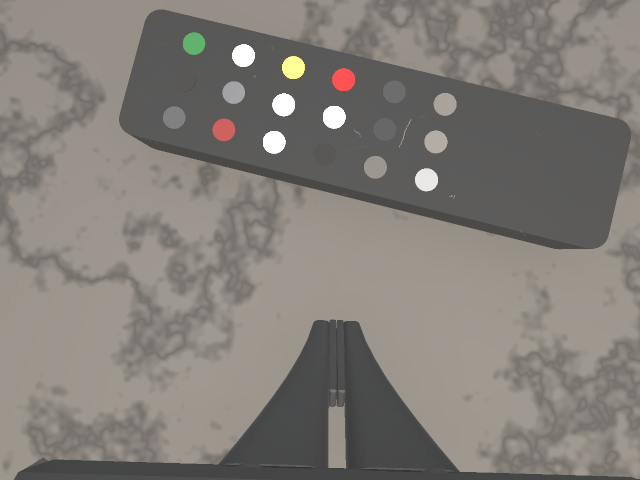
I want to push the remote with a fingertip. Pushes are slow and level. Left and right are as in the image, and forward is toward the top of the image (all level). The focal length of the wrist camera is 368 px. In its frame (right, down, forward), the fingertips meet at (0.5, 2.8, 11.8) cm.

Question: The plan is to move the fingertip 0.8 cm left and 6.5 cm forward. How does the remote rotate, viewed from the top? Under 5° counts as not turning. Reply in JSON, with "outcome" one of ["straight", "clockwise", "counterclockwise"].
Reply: {"outcome": "clockwise"}
